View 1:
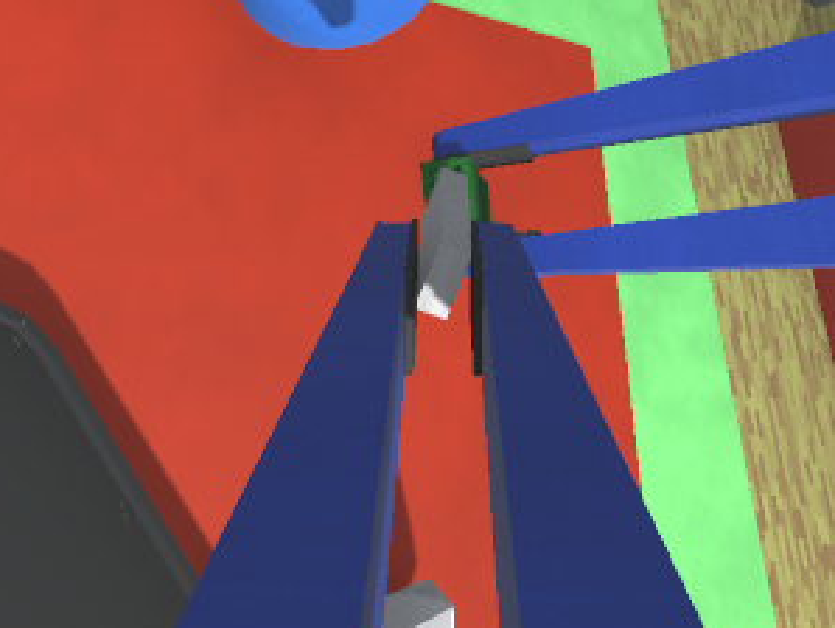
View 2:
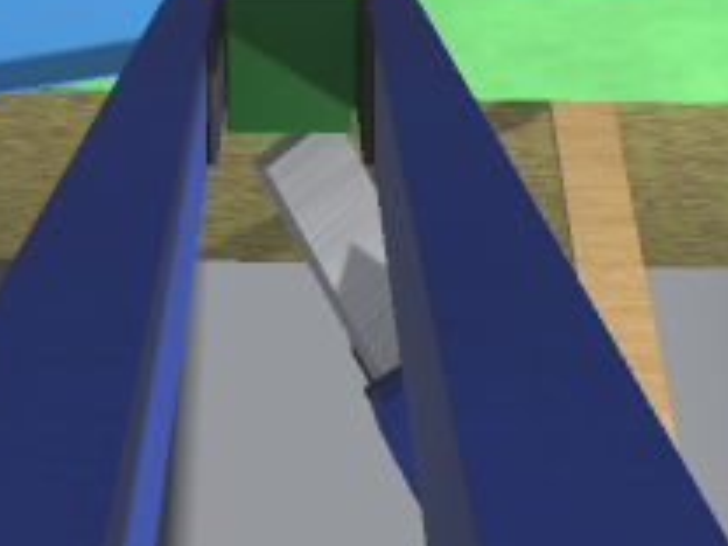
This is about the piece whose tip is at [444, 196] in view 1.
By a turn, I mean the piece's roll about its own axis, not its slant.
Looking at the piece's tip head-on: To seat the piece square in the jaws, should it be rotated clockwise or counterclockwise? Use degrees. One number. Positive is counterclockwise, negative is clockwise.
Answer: -20
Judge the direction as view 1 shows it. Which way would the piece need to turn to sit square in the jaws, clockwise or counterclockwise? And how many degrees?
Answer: counterclockwise, 20°
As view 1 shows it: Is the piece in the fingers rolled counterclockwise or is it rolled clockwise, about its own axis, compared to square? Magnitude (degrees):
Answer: clockwise, 20°
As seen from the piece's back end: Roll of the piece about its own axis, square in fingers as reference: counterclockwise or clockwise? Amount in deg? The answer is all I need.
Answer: clockwise, 20°
